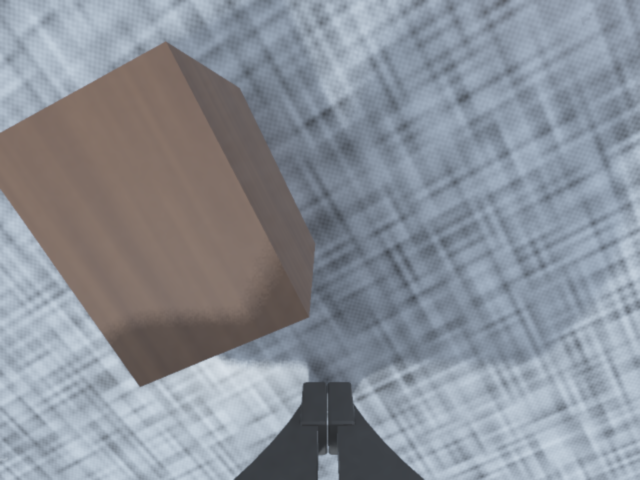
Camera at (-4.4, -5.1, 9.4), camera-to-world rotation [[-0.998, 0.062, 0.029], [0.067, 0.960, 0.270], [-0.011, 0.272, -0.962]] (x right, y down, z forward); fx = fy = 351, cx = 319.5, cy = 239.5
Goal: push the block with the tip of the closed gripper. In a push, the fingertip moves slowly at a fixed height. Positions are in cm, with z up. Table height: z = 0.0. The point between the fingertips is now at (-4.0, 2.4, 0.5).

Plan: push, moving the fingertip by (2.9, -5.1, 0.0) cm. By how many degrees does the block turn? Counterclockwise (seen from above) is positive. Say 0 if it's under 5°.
-24
